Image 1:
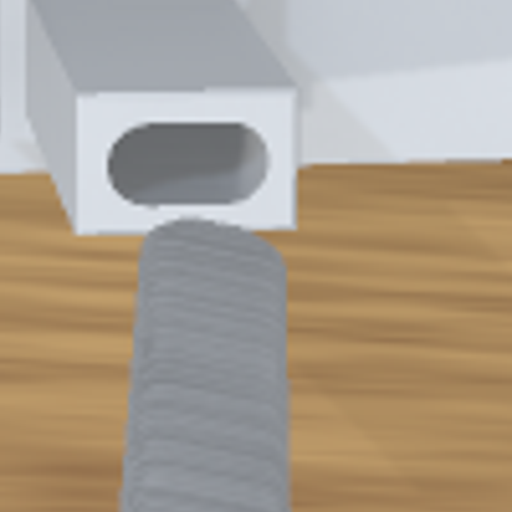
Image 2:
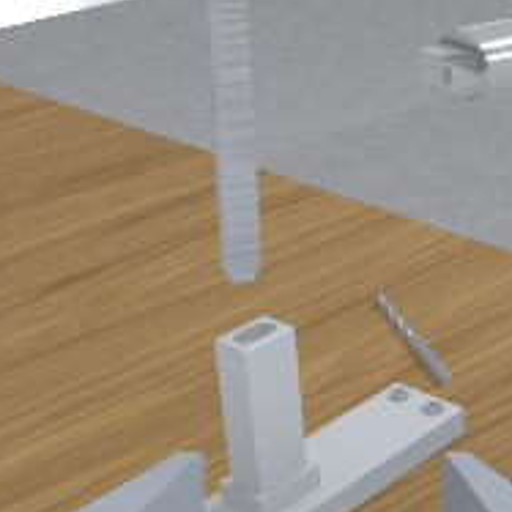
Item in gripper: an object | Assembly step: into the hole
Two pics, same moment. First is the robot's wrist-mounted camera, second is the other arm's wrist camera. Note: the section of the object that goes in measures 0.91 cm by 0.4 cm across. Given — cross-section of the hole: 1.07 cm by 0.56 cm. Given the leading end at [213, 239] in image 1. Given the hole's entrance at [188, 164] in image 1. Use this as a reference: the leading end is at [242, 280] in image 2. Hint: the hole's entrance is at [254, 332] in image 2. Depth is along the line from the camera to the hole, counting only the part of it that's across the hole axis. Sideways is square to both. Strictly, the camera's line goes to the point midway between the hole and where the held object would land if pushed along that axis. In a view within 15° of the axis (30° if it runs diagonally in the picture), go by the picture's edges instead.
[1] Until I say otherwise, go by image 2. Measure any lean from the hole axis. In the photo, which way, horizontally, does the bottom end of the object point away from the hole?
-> Left

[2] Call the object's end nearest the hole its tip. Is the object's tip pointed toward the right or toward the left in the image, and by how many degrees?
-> Toward the left, 3°

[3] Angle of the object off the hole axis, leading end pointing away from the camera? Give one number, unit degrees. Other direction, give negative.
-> -10

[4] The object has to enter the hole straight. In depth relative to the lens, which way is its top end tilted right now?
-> Away from the lens

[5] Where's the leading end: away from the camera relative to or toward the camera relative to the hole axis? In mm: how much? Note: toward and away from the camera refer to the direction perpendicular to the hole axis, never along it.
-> 1.5 mm away

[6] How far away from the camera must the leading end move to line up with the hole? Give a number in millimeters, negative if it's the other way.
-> -1.5

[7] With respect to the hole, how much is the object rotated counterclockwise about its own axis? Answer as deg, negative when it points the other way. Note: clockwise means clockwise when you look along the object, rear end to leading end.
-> -12

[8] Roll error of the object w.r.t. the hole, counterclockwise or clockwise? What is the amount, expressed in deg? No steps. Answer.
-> 12° clockwise

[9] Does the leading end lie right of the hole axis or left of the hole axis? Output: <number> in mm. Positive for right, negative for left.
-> -1.3

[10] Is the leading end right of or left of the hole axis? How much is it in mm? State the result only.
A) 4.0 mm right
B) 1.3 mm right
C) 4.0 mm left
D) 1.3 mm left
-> D

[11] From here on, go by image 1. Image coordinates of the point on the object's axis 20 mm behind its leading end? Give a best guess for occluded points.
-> [210, 359]

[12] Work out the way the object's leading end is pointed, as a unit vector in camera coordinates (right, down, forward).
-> [0.00, -0.39, 0.92]

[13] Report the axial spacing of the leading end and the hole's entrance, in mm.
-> 11.8

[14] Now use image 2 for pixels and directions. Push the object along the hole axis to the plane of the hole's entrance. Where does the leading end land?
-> [248, 330]

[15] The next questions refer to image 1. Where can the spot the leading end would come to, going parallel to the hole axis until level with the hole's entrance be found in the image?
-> [188, 193]
